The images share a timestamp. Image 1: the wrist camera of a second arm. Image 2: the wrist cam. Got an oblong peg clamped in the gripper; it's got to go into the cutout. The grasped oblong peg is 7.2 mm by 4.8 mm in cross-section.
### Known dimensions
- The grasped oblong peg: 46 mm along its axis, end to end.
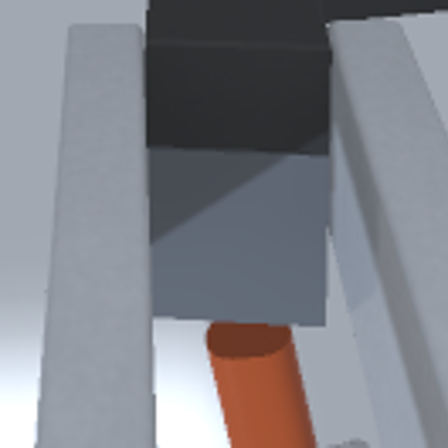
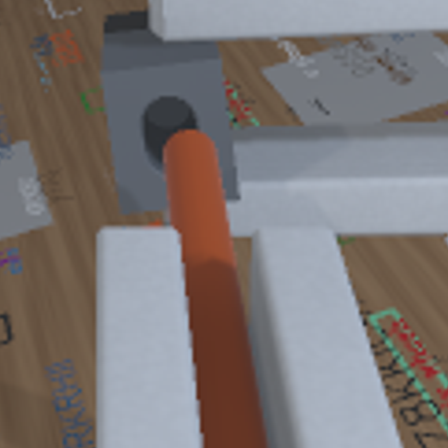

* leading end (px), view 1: (247, 333)
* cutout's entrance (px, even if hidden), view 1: (233, 267)
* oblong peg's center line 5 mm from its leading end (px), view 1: (259, 384)
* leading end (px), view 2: (191, 165)
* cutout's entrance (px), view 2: (170, 136)
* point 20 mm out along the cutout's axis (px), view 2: (180, 222)
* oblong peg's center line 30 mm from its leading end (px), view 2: (225, 413)
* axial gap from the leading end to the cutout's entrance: 4.8 mm
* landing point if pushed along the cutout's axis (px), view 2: (188, 146)
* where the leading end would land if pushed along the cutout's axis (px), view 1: (248, 282)

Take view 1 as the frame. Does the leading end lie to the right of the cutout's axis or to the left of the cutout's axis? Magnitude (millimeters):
right, 1.2 mm

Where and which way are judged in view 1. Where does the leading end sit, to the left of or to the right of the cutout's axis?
right

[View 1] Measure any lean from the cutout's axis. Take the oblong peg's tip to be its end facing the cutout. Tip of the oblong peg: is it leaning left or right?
Left.

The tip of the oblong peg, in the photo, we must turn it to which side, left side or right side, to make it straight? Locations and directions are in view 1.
right

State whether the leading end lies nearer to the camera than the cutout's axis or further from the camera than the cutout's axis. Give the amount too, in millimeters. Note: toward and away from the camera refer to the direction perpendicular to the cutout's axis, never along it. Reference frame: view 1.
nearer, 1.5 mm

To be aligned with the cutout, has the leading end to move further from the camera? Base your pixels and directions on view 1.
yes

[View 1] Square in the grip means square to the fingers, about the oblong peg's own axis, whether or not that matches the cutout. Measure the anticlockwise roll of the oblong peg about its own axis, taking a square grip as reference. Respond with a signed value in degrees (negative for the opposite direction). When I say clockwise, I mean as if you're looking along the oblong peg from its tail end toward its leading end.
8.2
